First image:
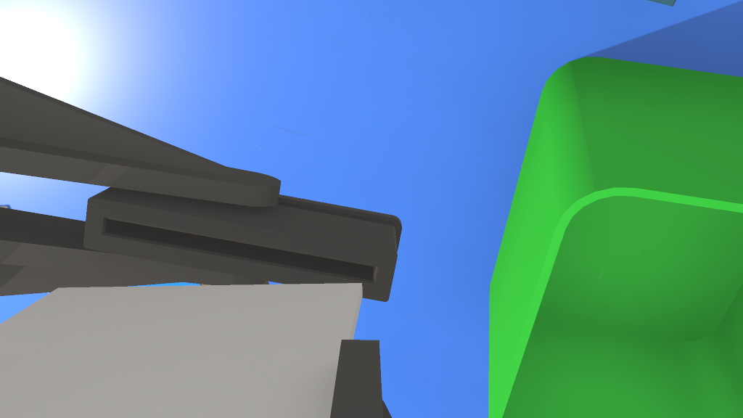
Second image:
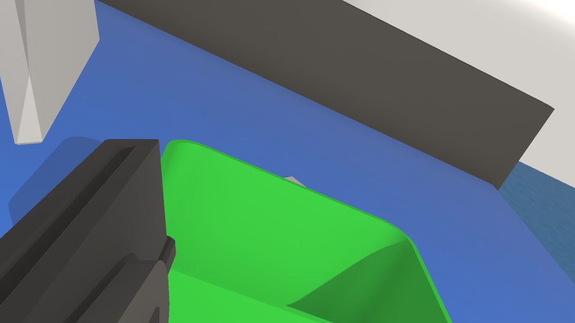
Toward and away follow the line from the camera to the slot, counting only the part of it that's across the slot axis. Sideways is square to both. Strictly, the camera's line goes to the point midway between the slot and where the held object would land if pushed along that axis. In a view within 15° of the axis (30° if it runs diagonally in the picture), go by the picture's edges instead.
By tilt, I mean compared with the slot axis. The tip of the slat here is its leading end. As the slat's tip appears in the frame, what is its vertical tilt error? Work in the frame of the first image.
Tip tilted down

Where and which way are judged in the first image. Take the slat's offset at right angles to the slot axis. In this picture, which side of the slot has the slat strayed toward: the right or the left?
It has strayed toward the left.

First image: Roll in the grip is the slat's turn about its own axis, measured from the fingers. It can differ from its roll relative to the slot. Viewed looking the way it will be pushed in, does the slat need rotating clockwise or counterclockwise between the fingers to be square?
clockwise

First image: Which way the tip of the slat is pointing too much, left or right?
It points too much to the right.

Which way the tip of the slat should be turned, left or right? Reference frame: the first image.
It should be turned to the left.

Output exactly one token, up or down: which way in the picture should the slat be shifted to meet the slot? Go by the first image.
up

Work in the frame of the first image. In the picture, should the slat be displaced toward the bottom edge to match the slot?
No

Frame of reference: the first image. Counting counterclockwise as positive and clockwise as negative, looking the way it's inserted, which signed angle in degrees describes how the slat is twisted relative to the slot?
12°
